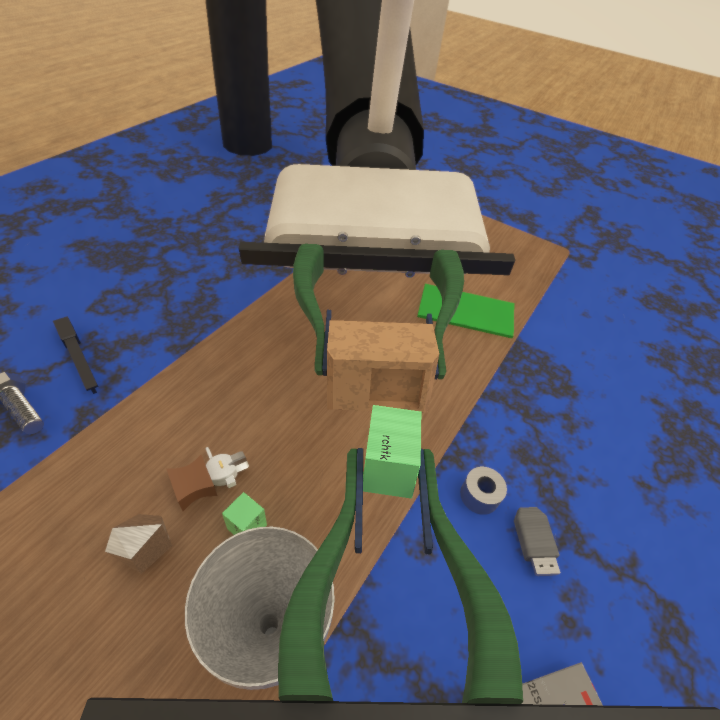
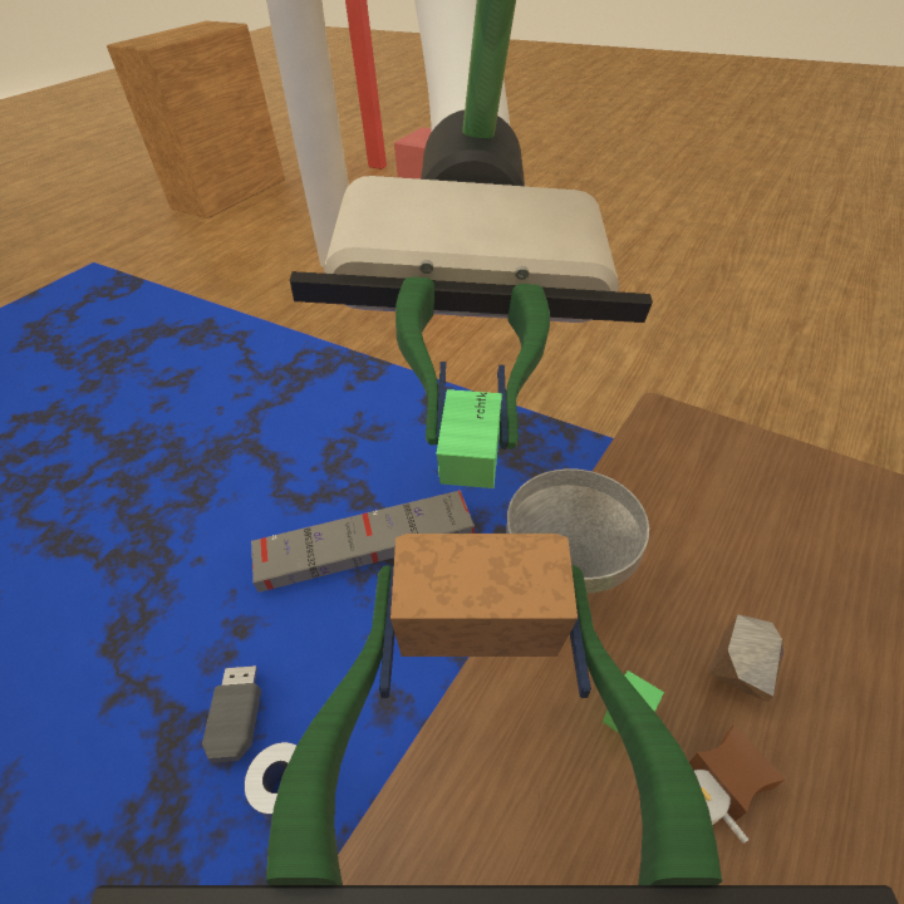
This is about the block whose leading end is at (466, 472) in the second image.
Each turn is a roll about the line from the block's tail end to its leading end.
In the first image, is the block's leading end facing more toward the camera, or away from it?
away

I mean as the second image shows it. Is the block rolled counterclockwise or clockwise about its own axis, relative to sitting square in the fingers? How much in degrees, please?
counterclockwise, 5 degrees

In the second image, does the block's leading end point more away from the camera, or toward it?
toward
